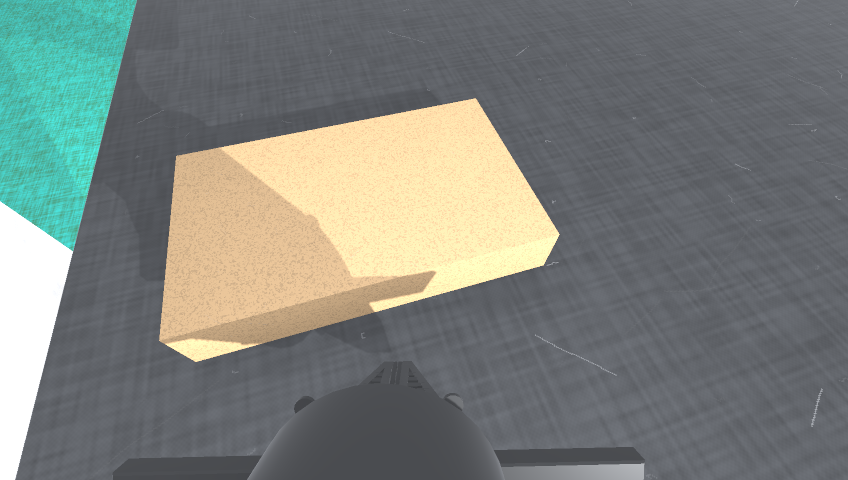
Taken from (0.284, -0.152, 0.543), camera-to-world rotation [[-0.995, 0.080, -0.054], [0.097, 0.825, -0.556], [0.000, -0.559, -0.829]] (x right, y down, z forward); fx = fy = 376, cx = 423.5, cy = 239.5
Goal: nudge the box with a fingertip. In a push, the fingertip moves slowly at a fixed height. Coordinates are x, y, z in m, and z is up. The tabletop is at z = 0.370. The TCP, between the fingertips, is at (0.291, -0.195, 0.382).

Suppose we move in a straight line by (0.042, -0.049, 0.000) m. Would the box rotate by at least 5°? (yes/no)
yes

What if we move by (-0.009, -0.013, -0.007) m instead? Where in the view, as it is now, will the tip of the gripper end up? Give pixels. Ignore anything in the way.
(416, 344)
